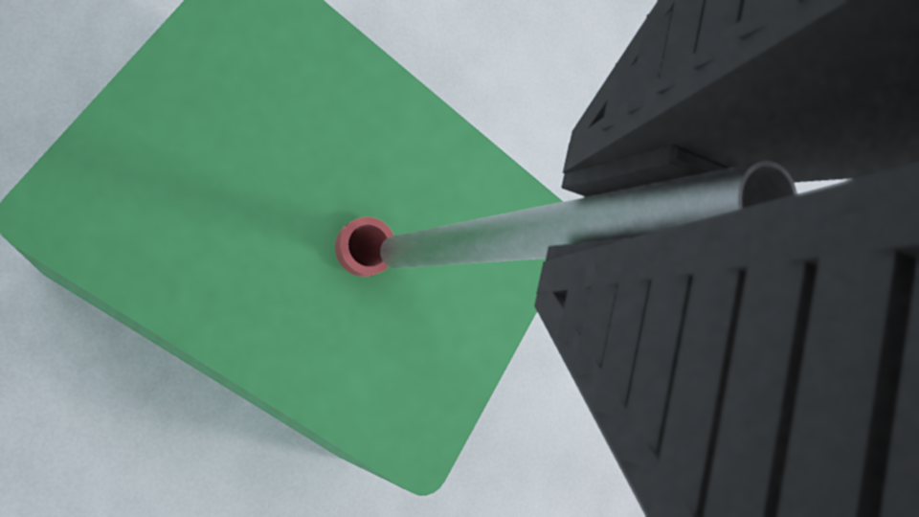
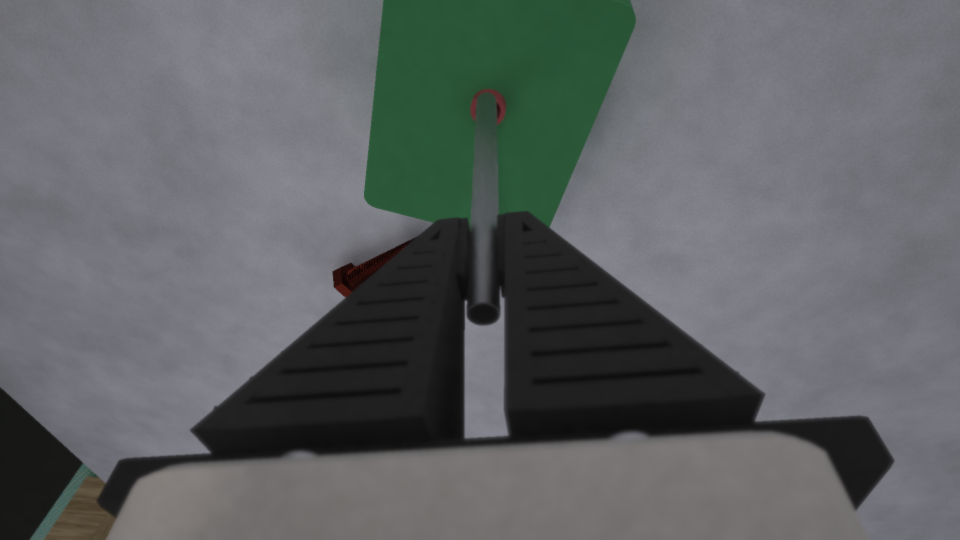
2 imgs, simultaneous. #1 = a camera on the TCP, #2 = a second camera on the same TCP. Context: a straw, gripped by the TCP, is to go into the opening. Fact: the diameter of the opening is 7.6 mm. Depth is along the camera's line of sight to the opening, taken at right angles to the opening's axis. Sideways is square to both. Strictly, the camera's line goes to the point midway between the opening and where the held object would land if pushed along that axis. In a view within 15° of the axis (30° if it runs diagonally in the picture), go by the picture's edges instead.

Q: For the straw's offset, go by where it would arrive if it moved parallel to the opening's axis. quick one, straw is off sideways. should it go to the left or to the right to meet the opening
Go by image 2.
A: to the right
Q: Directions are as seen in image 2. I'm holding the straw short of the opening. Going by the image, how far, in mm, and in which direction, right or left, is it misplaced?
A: 1 mm, left
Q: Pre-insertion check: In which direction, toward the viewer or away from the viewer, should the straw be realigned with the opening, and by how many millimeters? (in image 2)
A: Away from the viewer, 4 mm
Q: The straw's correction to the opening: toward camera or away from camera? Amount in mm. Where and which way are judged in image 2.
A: Away from camera, 4 mm.
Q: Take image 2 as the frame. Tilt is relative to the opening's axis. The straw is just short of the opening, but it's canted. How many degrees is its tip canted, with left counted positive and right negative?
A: +5°
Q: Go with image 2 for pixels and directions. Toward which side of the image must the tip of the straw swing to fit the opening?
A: Right
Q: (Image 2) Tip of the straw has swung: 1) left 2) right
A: 1
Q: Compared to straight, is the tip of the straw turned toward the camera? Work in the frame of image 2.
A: No
